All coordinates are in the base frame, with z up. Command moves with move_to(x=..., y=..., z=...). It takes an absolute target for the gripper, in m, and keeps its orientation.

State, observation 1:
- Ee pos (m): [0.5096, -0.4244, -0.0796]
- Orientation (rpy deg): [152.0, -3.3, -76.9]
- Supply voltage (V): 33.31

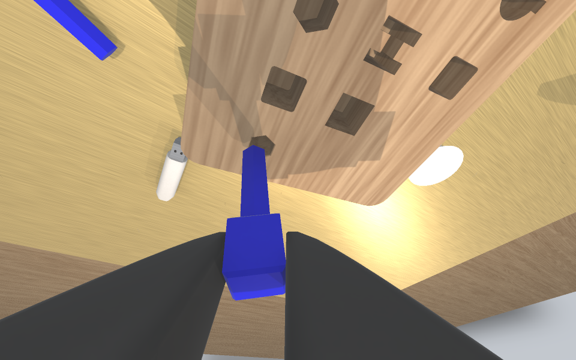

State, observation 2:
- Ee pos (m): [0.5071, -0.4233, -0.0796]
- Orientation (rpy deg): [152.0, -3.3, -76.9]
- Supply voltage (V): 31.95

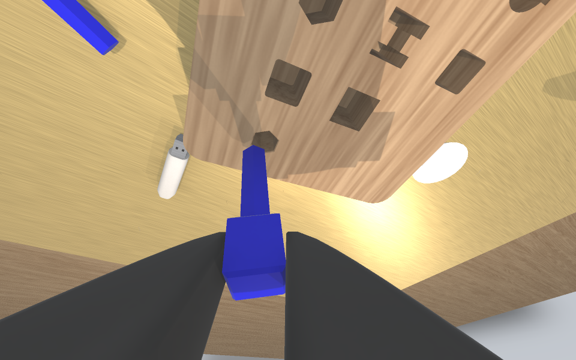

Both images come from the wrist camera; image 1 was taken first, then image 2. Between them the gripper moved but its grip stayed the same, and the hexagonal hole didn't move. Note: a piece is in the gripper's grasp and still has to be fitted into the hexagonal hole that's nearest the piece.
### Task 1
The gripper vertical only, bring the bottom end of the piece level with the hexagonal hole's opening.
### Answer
move_to(x=0.5071, y=-0.4233, z=-0.0853)

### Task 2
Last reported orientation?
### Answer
[152.0, -3.3, -76.9]

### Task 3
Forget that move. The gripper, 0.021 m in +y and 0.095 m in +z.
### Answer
move_to(x=0.5071, y=-0.4023, z=0.0154)
